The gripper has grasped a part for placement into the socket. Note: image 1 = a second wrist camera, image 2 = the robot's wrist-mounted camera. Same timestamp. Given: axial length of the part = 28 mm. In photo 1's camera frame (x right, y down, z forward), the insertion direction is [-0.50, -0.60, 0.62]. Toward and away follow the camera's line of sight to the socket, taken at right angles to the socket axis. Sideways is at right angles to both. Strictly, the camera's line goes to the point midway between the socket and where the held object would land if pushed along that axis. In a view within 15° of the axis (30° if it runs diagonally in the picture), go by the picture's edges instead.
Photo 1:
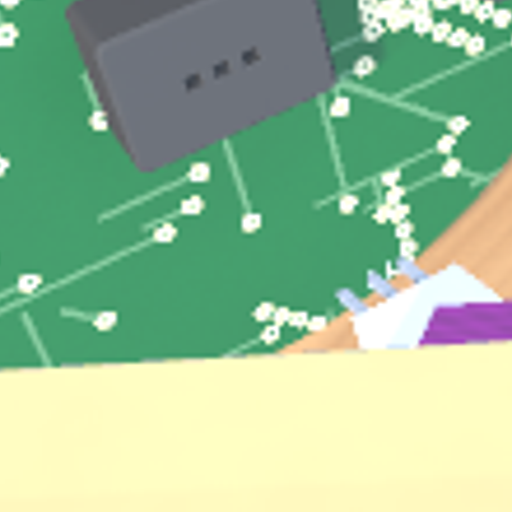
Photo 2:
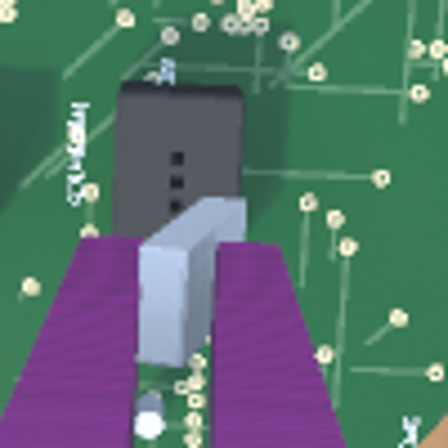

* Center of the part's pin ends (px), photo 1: (372, 278)
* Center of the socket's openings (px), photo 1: (223, 70)
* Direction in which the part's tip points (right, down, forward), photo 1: [-0.50, -0.41, 0.76]
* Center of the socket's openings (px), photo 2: (177, 182)
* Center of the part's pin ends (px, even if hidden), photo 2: (238, 234)
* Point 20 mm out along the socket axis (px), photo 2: (173, 231)
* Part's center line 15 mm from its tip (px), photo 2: (200, 270)
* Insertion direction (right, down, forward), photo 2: [0.01, -0.28, 0.96]
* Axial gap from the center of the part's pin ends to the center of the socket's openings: 22.6 mm
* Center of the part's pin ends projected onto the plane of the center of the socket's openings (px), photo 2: (233, 178)
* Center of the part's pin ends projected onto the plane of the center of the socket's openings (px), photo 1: (248, 121)
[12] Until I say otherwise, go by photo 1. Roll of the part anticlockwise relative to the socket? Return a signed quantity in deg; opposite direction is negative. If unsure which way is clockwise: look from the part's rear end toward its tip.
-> 0
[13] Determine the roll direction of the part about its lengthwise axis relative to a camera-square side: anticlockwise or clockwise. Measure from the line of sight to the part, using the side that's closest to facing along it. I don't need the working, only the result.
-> Clockwise
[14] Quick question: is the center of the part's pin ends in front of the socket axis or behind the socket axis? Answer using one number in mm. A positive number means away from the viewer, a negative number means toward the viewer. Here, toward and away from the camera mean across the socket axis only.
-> +5.7
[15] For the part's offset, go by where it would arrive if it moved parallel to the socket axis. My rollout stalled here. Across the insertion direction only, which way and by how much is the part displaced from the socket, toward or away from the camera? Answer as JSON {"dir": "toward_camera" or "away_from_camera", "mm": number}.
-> {"dir": "away_from_camera", "mm": 5.7}
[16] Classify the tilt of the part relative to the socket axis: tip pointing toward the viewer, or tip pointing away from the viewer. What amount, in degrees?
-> 12° away
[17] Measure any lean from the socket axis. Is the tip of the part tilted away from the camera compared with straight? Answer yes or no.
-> yes
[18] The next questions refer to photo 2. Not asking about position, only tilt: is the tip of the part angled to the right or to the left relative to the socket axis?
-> Right
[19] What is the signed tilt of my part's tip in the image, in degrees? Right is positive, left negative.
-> 13°
